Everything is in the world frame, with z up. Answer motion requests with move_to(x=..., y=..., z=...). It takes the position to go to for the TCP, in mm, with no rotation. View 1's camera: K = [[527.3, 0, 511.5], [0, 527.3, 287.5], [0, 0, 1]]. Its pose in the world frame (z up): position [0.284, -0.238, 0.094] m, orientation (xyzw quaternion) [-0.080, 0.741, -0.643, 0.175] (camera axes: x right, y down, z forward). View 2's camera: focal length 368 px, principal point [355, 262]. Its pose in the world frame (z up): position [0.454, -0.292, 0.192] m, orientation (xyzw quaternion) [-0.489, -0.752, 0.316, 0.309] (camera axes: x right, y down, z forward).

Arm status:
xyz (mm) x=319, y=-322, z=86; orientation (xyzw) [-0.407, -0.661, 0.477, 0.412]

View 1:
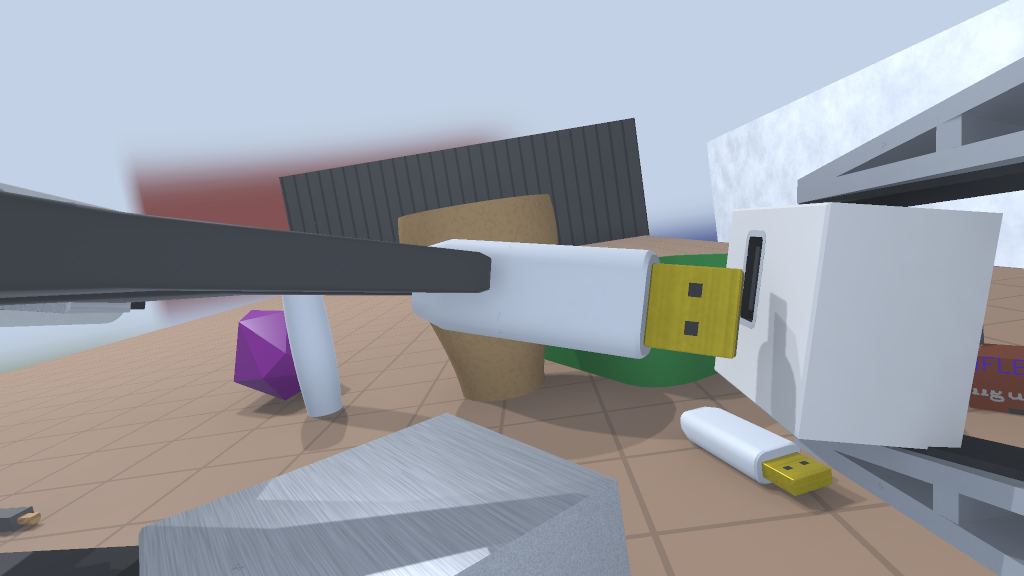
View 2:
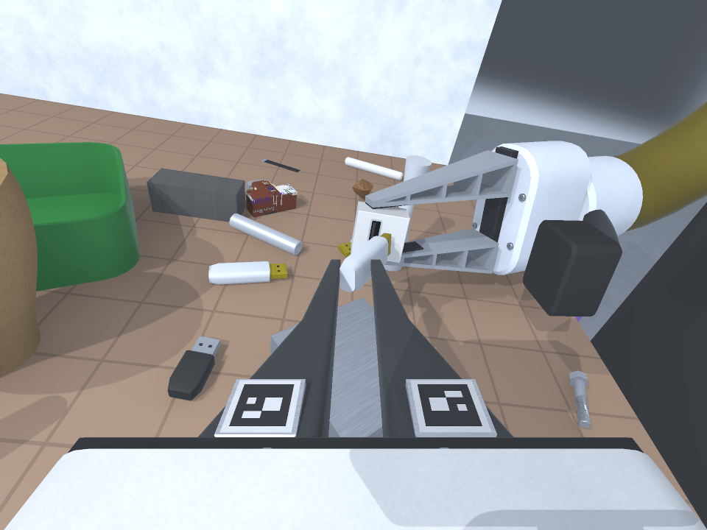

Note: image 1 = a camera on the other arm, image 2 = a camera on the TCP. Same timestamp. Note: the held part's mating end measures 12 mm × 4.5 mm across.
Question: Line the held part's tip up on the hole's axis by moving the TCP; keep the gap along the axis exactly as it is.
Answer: move_to(x=320, y=-330, z=90)
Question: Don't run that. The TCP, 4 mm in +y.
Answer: move_to(x=319, y=-318, z=86)
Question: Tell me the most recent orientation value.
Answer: [-0.407, -0.661, 0.477, 0.412]
